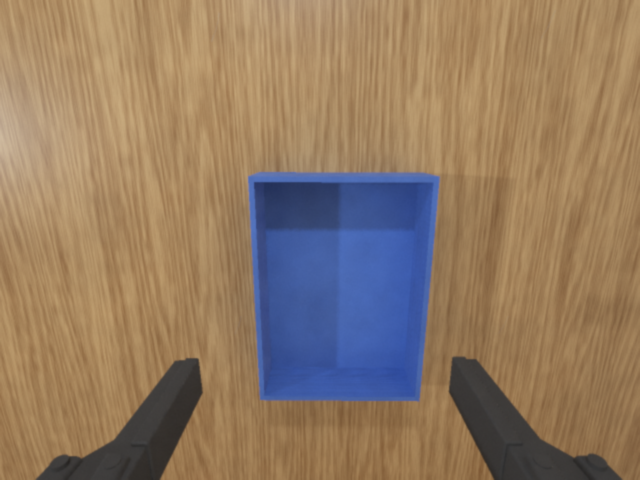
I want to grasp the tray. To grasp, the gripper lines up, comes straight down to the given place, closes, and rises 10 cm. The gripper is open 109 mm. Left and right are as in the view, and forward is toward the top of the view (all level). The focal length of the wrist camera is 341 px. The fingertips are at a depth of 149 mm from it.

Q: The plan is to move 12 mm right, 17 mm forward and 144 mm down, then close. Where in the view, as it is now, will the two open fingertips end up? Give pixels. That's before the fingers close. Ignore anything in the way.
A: [273, 246] and [403, 245]

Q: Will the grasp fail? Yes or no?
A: Yes

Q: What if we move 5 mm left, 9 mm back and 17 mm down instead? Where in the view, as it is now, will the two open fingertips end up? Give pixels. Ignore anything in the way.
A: [204, 369] and [425, 368]

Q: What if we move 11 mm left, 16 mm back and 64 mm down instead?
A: [221, 332] and [393, 331]

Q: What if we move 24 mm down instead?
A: [217, 345] and [432, 344]

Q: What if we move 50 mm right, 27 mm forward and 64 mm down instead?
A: [316, 267] and [499, 266]
